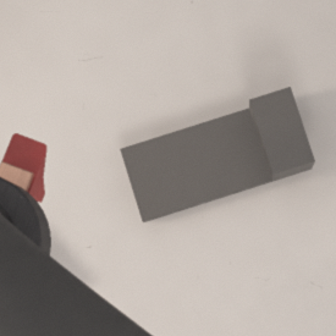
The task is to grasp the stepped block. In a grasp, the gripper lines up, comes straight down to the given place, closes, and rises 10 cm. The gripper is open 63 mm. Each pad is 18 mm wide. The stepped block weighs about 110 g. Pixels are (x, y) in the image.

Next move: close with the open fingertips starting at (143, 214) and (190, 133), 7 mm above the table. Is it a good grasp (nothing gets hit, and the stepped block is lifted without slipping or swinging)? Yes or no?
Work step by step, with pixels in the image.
Way in: a finger hits the stepped block at (184, 128).
Answer: No
